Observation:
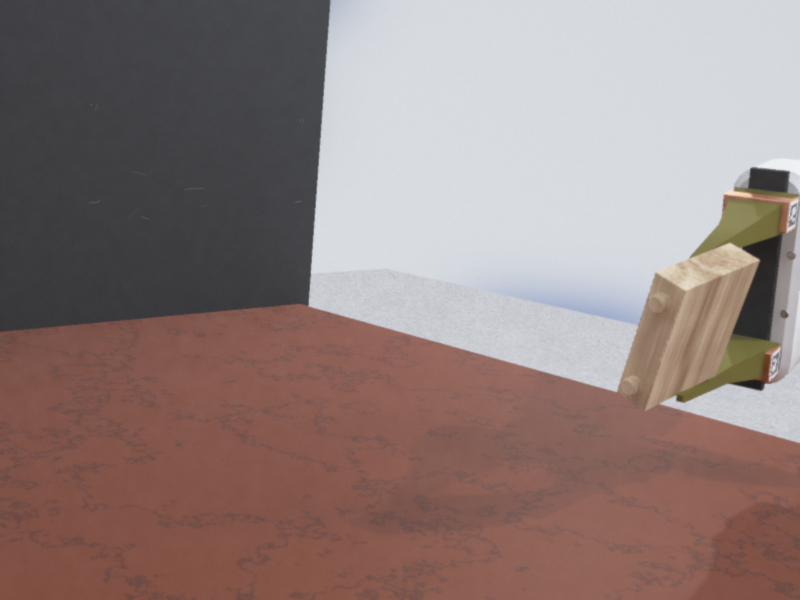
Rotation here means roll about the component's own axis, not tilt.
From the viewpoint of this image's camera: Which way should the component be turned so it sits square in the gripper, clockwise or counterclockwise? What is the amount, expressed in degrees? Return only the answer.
Counterclockwise, 17 deg

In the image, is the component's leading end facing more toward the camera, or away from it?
Toward
